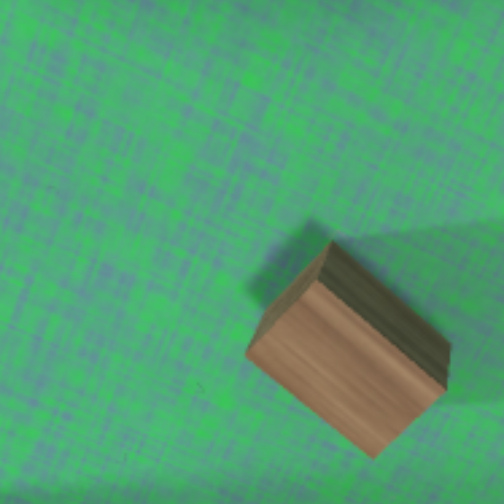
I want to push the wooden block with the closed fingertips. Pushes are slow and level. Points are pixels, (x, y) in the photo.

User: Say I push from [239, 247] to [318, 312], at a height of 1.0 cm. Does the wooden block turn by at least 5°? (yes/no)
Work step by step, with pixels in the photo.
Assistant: In the photo, it goes mostly right.
The center of mass is at [352, 349]. Projected to the push's height, it's at [354, 342].
The push's line passes through the center of mass.
Pushing right, through the center of mass, slides it with almost no turn.
Answer: no
